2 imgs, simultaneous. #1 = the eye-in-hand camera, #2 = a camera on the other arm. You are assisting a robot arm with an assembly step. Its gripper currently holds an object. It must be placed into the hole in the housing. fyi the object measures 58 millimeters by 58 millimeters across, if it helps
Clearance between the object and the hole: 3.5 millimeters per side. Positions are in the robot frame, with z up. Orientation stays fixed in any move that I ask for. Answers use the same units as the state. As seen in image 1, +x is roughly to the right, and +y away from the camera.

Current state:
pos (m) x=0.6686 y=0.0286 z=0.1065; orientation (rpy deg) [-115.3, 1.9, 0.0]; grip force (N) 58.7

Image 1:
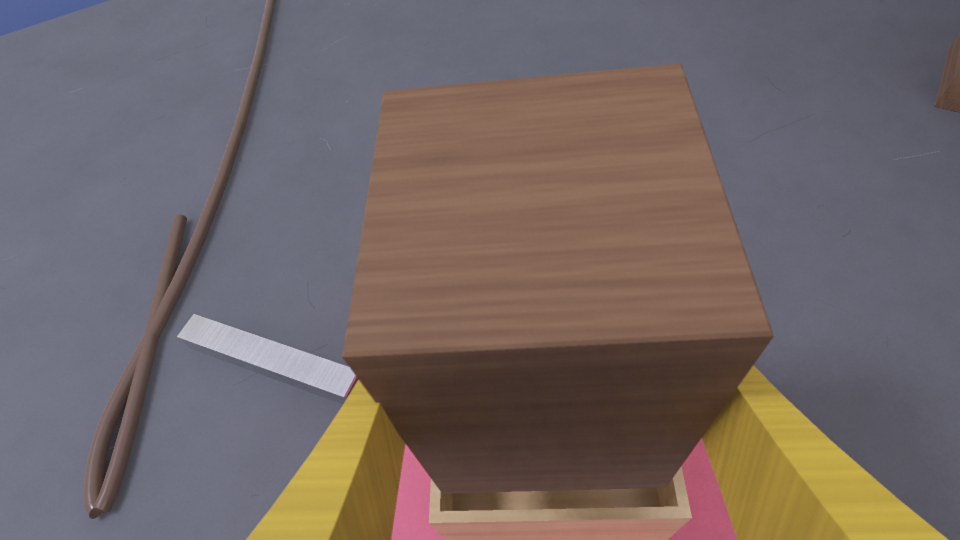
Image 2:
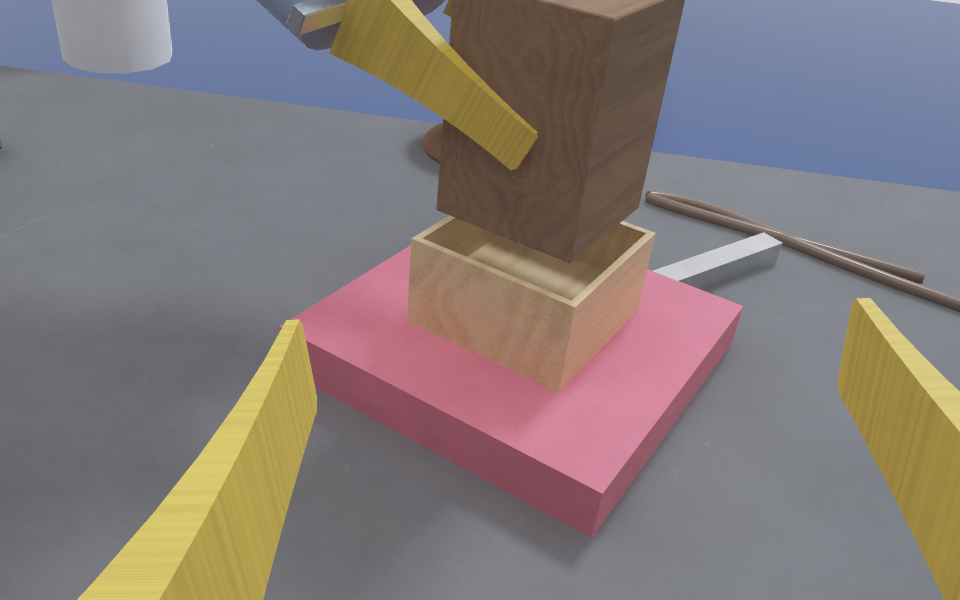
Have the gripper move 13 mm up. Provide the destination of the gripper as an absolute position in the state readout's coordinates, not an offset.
x=0.6686 y=0.0286 z=0.1195

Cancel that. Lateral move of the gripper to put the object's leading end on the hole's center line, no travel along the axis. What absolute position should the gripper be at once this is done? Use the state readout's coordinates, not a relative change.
x=0.6699 y=0.0298 z=0.1065
